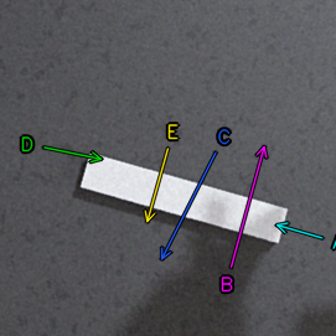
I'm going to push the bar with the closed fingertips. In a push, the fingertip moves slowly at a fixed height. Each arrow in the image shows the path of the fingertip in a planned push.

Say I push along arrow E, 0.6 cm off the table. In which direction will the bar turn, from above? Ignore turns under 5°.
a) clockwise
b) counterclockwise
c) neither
b
